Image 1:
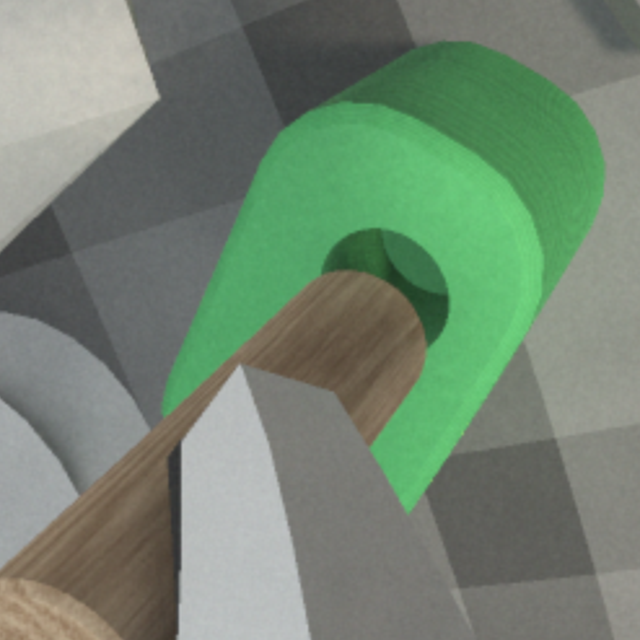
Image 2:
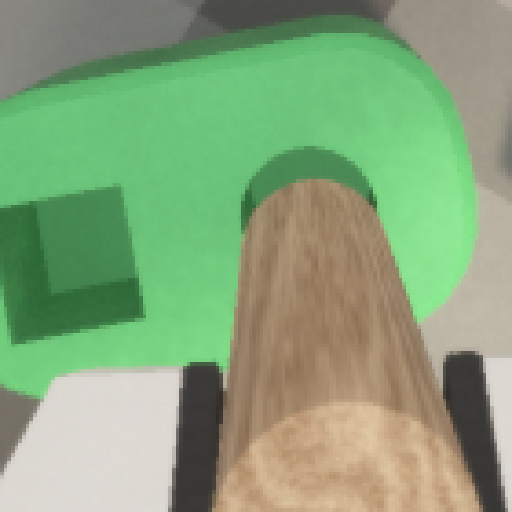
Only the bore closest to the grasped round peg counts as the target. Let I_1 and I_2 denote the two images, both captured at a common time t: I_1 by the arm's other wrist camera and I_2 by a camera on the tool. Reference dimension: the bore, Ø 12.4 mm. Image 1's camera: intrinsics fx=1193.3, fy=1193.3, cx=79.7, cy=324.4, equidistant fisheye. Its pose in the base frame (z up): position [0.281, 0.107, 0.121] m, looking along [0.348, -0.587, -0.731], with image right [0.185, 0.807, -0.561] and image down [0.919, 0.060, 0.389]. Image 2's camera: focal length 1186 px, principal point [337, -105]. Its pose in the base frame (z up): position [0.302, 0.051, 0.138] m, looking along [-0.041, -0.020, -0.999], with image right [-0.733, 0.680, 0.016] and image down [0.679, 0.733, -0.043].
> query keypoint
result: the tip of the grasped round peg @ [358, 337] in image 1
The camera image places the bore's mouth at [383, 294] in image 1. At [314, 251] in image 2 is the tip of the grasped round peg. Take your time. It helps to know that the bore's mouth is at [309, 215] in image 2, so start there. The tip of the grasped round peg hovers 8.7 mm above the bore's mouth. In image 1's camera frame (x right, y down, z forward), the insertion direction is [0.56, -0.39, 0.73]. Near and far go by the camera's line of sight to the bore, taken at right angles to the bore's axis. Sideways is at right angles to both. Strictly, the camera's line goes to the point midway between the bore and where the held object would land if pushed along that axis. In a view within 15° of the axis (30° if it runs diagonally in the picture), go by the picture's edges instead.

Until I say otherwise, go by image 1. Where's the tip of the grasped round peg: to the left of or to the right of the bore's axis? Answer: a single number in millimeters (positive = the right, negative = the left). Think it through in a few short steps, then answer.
Tip at [358, 337], bore at [383, 294]
Gap along the axis ≈ 8.7 mm
Pushed straight in, it lands at [395, 298]
Its miss has a component of 10.6 px to the right
Scale that way ≈ 11.32 px/mm
Offset = 10.6 / 11.32 = 0.9 mm
Answer: 0.9
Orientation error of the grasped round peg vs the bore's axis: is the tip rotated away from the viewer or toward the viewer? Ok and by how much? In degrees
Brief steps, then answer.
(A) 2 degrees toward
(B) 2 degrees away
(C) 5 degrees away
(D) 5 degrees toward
If it were straight, the grasped round peg would be seen about 33° from end-on
It's seen about 31° from end-on
Its back end leans 33 - 31 = 2° toward the viewer, so its tip points away from the viewer
Answer: B
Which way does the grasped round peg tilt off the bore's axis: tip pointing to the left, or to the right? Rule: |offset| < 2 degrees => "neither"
neither
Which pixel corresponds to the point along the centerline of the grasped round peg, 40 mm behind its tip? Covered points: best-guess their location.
[108, 615]
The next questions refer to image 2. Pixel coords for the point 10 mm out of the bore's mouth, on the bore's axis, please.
[308, 243]
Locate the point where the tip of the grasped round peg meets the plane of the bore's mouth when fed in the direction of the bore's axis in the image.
[315, 226]
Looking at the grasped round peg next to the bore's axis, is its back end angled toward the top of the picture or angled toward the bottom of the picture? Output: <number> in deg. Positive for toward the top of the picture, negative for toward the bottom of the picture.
-1
